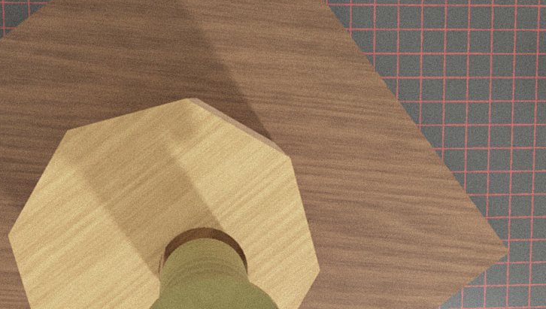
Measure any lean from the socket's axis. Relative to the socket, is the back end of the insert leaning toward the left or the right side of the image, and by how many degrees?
Toward the right side, 6 degrees
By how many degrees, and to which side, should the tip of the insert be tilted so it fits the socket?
6° to the right
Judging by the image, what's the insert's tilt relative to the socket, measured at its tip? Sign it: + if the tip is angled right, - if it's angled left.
-6°
